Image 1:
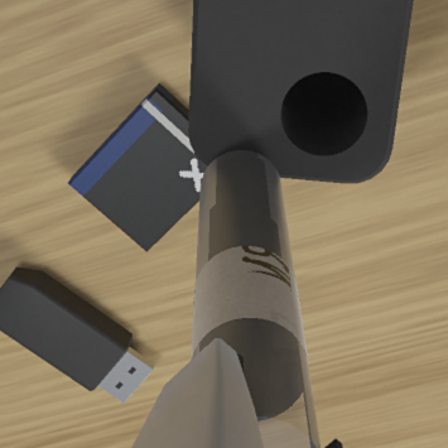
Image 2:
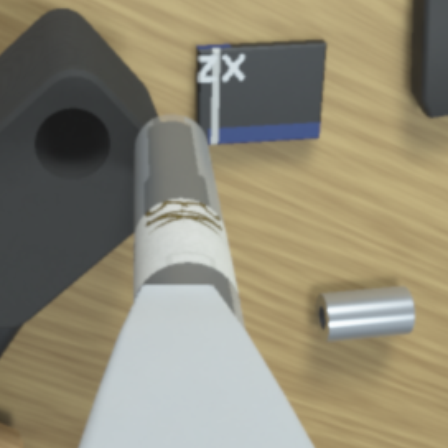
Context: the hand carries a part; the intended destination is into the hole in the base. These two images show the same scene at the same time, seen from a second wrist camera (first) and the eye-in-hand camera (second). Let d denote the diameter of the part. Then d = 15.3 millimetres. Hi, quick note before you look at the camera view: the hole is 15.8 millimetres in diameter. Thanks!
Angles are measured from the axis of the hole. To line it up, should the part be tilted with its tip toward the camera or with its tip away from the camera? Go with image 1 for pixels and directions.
Tilt it 3.9° with its tip toward the camera.
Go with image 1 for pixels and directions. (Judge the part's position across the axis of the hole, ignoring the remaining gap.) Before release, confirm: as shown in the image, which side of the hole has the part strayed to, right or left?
Left
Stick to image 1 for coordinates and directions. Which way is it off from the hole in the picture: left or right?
Left
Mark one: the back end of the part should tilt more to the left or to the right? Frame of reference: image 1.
left
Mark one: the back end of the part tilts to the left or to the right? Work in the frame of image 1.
right
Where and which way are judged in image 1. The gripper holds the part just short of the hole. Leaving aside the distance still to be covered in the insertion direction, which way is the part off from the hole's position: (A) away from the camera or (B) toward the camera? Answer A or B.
A
